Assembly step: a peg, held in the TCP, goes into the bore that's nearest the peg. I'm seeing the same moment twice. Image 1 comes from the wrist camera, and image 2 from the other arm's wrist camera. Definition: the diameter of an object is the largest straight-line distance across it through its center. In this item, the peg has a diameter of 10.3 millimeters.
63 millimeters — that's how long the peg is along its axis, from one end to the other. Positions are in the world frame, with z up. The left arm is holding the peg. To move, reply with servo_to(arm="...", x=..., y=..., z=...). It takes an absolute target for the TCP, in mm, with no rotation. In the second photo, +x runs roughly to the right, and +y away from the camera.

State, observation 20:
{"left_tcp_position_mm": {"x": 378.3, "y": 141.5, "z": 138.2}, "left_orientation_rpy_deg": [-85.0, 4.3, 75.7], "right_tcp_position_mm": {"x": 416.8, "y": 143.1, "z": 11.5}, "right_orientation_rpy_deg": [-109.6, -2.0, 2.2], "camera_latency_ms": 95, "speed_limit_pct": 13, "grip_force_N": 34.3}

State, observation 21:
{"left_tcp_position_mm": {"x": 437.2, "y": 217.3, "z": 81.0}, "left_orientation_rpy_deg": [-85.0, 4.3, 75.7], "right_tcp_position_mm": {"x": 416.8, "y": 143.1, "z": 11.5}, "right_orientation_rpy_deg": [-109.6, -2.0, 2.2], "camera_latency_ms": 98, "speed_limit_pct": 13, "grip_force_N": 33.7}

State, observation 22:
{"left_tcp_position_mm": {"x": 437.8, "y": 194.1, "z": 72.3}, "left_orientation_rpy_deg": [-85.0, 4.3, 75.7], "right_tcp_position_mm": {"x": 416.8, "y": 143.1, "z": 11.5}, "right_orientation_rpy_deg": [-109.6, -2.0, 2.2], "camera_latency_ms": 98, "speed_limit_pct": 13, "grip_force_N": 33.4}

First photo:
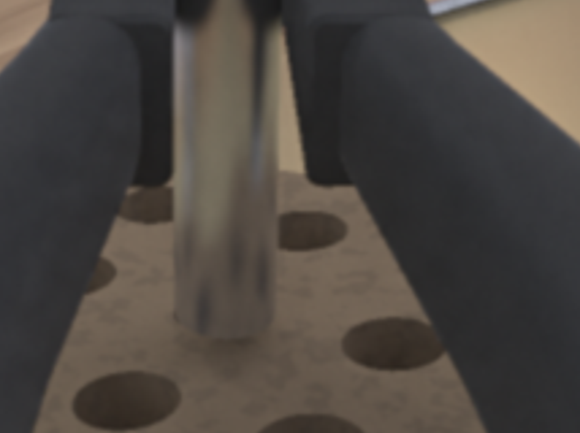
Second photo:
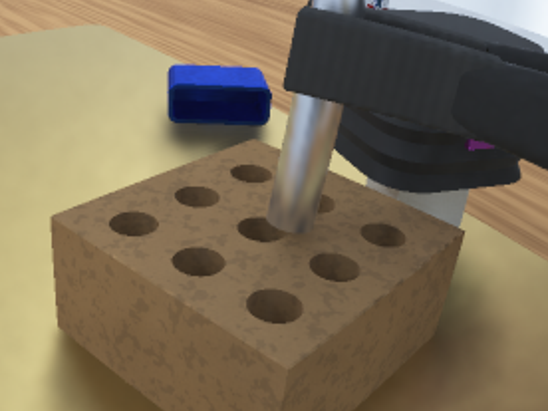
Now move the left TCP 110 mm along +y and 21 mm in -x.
servo_to(arm="left", x=416.8, y=304.1, z=72.3)

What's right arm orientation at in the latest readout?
[-109.6, -2.0, 2.2]

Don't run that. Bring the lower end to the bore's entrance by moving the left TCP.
servo_to(arm="left", x=432.1, y=195.2, z=69.4)
